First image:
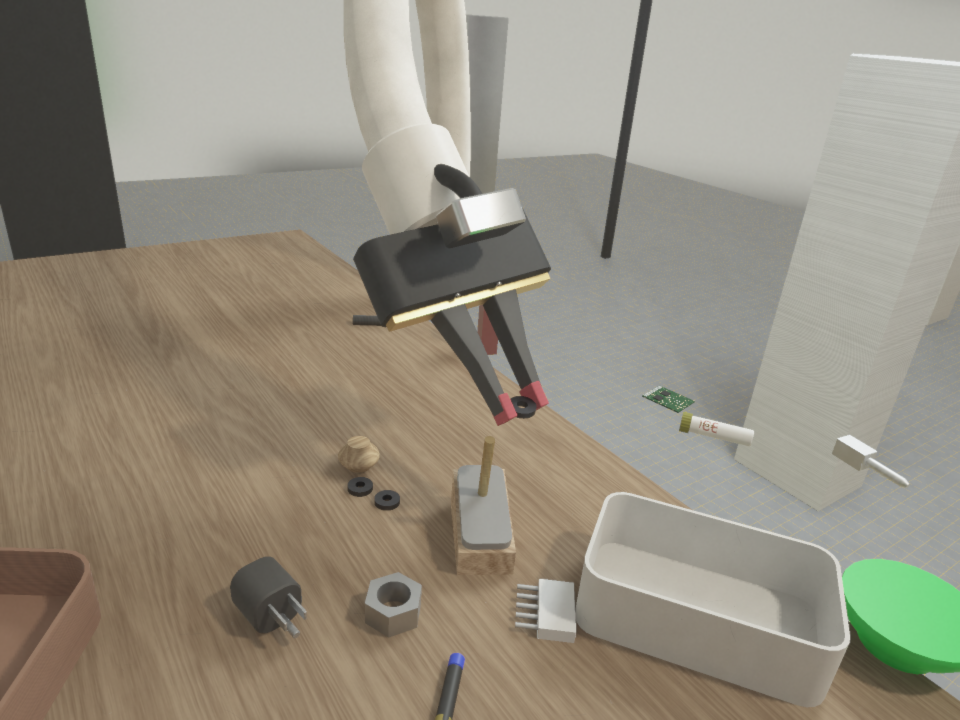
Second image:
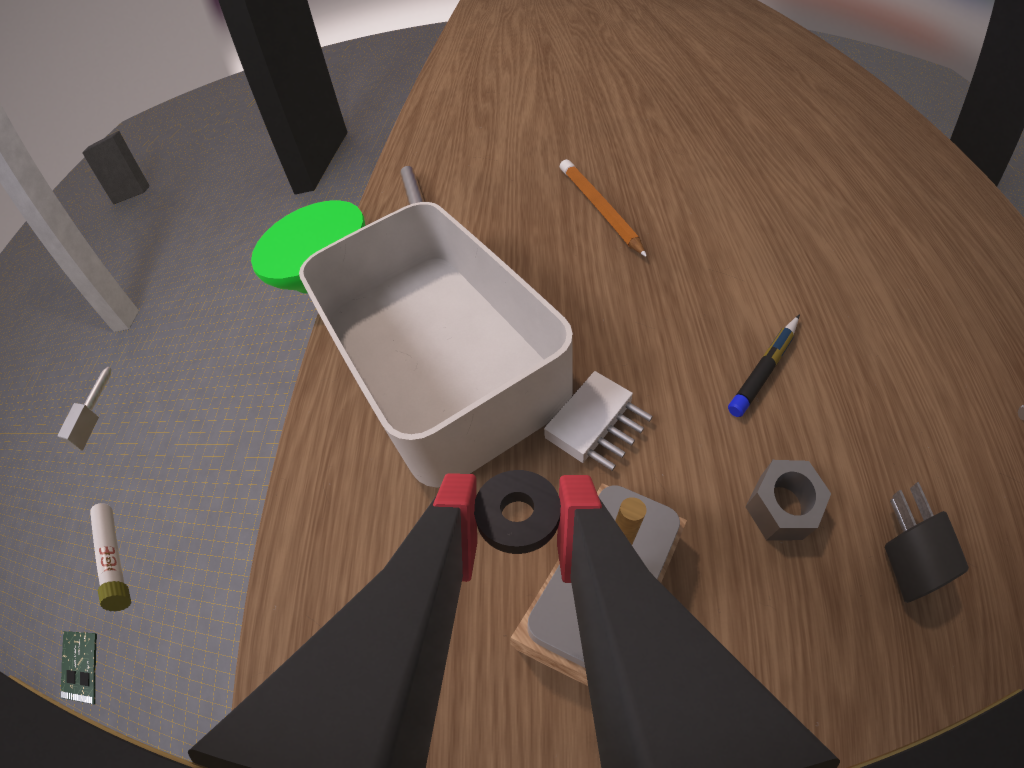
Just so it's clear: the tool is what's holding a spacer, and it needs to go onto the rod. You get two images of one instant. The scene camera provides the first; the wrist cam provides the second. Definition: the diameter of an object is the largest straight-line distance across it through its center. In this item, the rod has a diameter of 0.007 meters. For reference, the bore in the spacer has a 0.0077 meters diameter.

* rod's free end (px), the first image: (489, 439)
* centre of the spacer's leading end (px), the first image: (521, 409)
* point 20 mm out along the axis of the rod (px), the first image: (493, 417)
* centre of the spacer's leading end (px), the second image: (517, 515)
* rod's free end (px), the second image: (633, 508)
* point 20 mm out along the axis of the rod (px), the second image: (650, 462)
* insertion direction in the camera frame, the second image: [-0.01, 0.70, 0.71]
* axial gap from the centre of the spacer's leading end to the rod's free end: 8.1 mm
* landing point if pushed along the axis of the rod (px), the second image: (517, 532)
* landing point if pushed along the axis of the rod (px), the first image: (519, 418)
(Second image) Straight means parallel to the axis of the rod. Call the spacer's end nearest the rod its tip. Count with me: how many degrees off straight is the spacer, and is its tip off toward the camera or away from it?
4.0 degrees, away from the camera.
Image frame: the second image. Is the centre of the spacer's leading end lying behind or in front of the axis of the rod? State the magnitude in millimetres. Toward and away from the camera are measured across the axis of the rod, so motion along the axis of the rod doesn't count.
13.7 mm in front
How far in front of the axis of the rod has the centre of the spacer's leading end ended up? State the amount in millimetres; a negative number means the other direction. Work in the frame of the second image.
13.7
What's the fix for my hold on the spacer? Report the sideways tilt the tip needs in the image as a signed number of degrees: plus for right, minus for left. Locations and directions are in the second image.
-2.2°
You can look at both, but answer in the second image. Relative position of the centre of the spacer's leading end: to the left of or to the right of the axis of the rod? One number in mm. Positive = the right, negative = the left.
-27.1
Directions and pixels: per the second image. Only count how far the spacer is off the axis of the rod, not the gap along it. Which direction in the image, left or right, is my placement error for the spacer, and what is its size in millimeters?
Left, 27.1 mm
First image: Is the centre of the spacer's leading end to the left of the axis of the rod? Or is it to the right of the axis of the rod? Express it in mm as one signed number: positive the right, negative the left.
17.7
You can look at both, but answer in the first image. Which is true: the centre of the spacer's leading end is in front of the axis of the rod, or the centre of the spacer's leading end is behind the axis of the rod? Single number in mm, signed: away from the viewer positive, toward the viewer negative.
24.7
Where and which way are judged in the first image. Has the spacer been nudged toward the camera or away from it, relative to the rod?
Away from it
